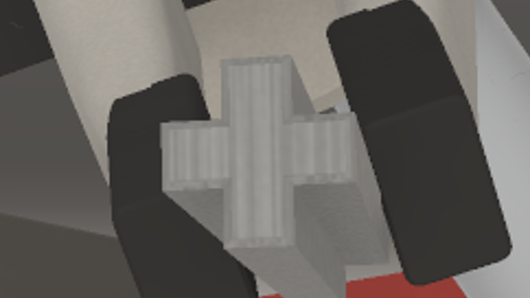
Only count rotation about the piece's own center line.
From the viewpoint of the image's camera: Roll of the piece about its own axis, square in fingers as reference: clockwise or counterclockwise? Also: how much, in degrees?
16° clockwise

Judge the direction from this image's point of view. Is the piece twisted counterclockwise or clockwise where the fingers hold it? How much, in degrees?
16° clockwise

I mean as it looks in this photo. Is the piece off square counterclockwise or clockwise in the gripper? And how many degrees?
16° clockwise

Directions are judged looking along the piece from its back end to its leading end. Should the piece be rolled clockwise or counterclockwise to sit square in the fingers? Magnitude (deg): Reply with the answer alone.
16° clockwise
